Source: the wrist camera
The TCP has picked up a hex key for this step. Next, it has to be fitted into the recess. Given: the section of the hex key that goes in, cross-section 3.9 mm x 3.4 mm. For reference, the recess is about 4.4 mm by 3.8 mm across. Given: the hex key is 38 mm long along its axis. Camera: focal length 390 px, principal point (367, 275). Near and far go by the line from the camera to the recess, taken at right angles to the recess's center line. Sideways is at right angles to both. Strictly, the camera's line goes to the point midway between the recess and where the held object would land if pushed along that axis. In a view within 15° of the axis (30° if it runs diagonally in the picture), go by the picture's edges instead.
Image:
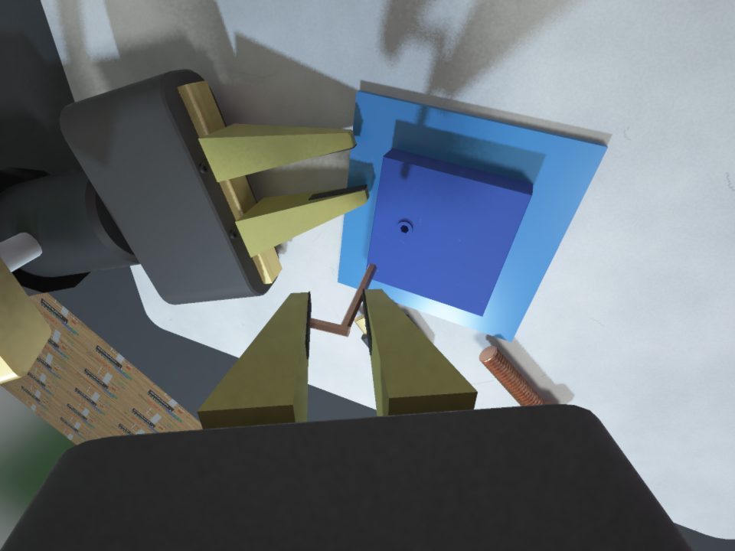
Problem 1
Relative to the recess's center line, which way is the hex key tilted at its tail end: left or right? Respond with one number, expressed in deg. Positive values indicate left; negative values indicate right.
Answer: -7
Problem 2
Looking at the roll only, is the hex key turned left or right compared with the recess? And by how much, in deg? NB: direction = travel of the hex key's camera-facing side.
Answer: Can't tell exactly from this view: probably between 24° left and 7° right. I'd look again from closer, or from another side.
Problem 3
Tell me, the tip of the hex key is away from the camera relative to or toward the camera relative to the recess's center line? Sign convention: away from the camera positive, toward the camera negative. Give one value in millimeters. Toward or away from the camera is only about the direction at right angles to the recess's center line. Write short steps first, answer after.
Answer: Tip at (372, 266), recess at (404, 229)
Gap along the axis ≈ 28.8 mm
Pushed straight in, it lands at (394, 236)
Its miss has a component of 11.6 px away from the camera
Scale that way ≈ 1.84 px/mm
Offset = 11.6 / 1.84 = 6.3 mm
Final answer: 6.3
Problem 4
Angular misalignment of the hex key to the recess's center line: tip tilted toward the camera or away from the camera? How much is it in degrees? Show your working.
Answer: Tip at (372, 266)
30 mm back along its center line: (349, 318)
If it were straight, that would be at (343, 309)
The difference has a component of 5.4 px away from the camera
At about 1.97 px/mm, that's 5.4 / 1.97 = 2.7 mm
Its tail end leans asin(2.7 / 30) = 5° that way, so its tip points toward the camera
Final answer: toward, 5°
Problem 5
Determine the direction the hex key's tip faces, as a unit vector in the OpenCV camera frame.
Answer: [0.29, -0.64, 0.71]
